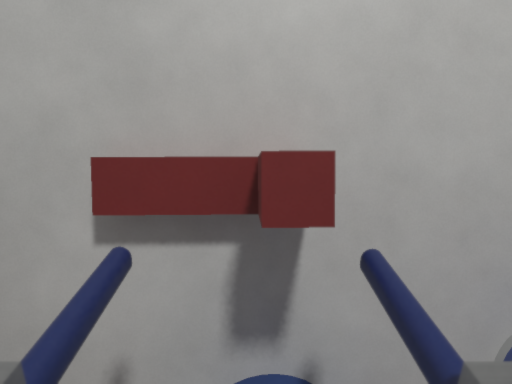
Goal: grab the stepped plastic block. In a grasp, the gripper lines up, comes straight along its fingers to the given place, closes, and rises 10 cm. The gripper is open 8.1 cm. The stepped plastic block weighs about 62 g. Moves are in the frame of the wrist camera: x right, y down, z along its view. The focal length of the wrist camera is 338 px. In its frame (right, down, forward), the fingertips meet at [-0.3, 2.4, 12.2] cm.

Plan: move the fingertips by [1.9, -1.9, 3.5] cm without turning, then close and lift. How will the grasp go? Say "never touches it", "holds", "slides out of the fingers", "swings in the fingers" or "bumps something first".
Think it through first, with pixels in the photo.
Open fingertips: [201, 201] and [375, 203]
Their height above the table: 1.7 cm
Way in: clear.
The fingers overlap it by 3.7 cm from their tips.
Width at the pads: 2.5 cm
Once gripped, the pads press on it head-on.
Weight: about 62 g
Center of mass: [237, 186]
The pads can hold that.
Answer: holds

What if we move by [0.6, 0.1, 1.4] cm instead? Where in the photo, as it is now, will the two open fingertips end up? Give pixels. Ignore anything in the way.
[160, 253] and [362, 254]

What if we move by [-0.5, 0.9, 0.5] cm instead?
[124, 278] and [340, 279]

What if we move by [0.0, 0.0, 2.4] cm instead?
[153, 246] and [342, 247]

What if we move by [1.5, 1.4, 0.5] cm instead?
[178, 293] and [393, 294]

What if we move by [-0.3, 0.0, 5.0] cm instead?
[163, 238] and [323, 239]

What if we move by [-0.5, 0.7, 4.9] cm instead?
[159, 251] and [320, 252]
